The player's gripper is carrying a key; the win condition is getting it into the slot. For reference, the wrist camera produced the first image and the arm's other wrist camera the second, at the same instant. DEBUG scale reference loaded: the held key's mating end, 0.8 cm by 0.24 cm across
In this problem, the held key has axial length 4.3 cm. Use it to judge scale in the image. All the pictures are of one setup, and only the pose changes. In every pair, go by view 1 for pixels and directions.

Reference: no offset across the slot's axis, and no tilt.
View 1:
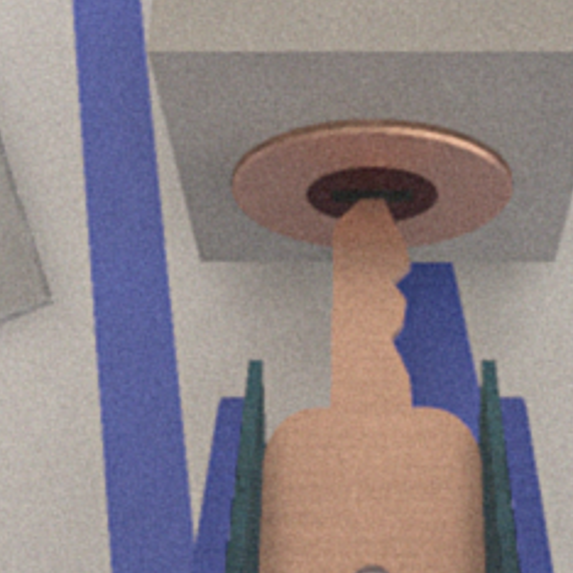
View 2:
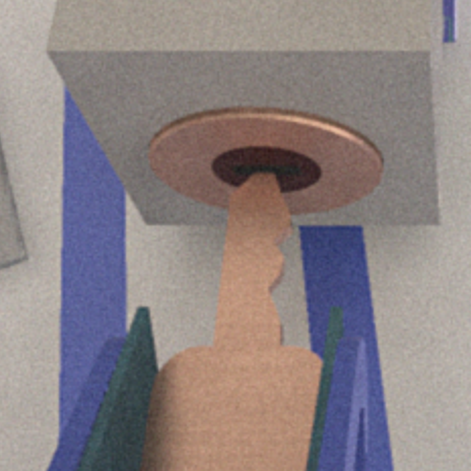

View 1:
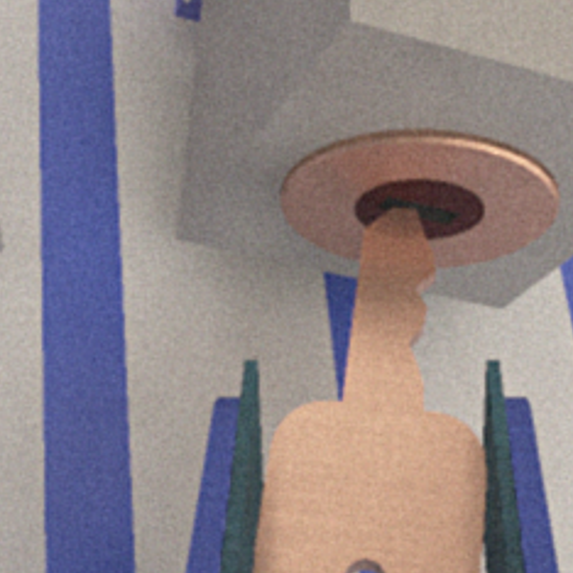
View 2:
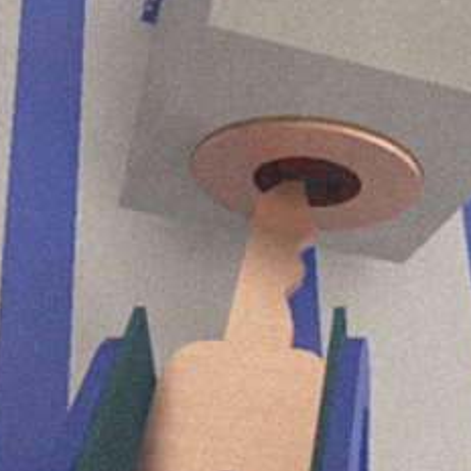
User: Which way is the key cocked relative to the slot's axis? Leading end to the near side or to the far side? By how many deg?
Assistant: 2.3 deg to the far side

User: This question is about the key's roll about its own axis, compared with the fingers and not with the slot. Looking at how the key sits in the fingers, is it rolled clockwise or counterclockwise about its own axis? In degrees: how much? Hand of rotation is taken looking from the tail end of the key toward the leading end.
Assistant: 0.2 deg clockwise

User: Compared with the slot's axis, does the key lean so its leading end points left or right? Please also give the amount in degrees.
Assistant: 4.8 deg right

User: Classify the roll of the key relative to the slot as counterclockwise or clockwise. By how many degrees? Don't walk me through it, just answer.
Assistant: 24.5 deg counterclockwise
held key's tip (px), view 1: (404, 214)
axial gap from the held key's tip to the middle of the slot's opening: 0.3 mm

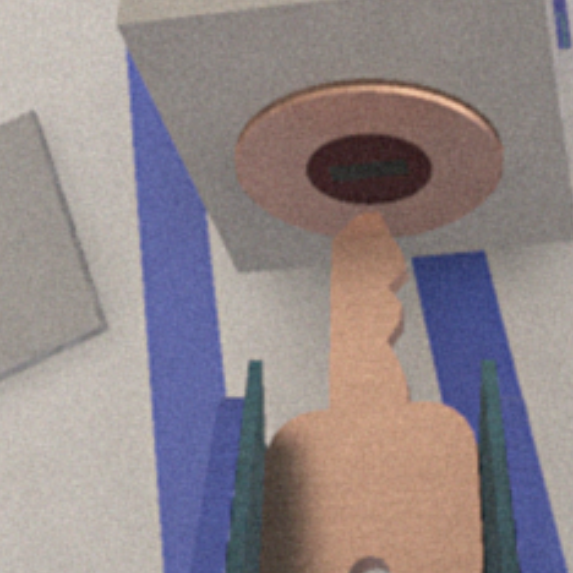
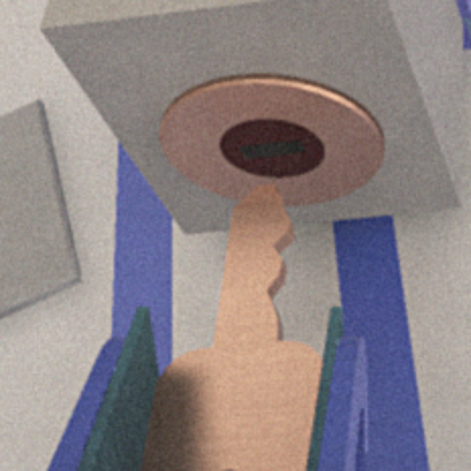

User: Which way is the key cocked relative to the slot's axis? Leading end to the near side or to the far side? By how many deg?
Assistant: 0.1 deg to the far side

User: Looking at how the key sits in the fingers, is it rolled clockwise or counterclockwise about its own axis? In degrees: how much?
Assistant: 10.3 deg counterclockwise

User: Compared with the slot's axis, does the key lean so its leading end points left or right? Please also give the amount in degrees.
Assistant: 0.2 deg left

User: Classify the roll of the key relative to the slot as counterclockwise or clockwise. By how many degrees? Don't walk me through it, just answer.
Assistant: 0.0 deg
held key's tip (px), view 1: (370, 219)
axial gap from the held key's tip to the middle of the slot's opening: 6.4 mm

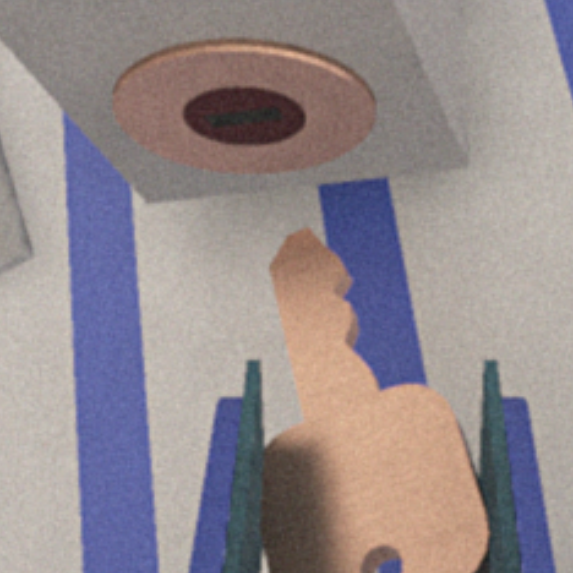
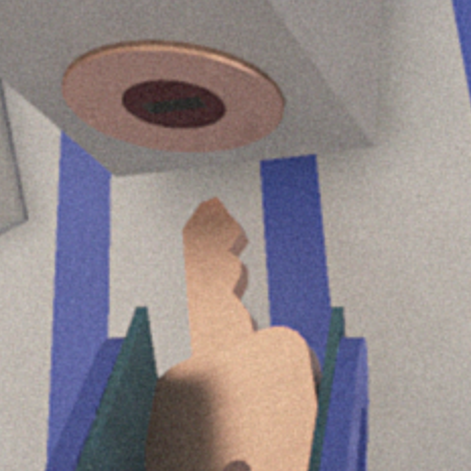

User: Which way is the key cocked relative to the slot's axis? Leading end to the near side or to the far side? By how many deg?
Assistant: 14.3 deg to the far side

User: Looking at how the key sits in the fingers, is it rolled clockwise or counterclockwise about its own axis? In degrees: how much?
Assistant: 17.9 deg counterclockwise

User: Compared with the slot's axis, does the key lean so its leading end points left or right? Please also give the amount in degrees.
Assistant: 12.6 deg left

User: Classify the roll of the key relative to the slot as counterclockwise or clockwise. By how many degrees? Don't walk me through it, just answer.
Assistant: 1.8 deg counterclockwise
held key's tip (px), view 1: (301, 236)
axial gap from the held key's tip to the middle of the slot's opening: 14.2 mm
